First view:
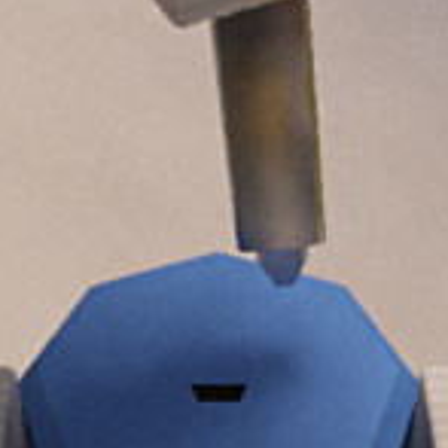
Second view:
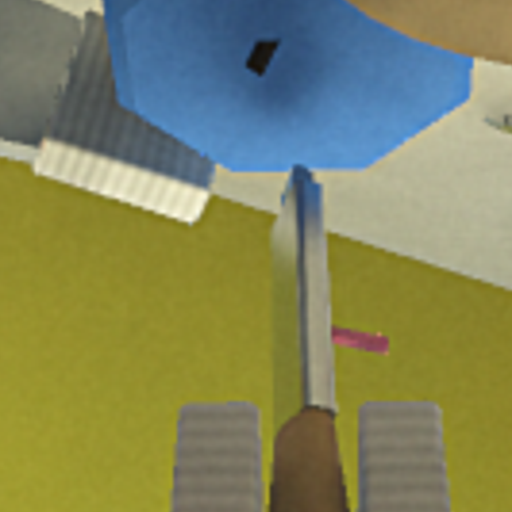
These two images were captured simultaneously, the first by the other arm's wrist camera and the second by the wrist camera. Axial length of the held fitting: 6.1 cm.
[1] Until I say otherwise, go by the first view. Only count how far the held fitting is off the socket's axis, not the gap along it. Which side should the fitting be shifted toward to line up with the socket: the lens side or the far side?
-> the lens side
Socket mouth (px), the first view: (218, 393)
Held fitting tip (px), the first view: (285, 283)
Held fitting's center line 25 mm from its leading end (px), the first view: (263, 57)
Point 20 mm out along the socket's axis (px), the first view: (219, 225)
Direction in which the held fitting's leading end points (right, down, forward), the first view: [0.10, 0.86, 0.49]
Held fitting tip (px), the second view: (295, 171)
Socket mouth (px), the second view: (260, 56)
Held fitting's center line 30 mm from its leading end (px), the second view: (304, 425)
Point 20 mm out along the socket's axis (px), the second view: (254, 213)
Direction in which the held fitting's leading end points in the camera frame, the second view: [-0.02, -0.59, 0.81]
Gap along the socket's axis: 8 mm
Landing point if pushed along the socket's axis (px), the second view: (295, 112)
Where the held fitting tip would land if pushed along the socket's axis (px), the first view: (282, 346)
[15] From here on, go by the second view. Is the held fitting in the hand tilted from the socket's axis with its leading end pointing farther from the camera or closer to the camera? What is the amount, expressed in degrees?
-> Farther, 6°
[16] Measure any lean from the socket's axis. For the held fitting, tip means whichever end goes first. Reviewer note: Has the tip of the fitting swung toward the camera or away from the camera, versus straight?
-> The tip has swung 6° away from the camera.
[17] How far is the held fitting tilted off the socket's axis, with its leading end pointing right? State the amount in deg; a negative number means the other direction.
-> -2
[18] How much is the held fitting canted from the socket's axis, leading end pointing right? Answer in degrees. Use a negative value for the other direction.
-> -2
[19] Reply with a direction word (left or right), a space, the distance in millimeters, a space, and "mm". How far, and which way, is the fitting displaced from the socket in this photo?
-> right 4 mm
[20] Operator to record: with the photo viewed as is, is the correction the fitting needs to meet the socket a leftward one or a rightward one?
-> Leftward
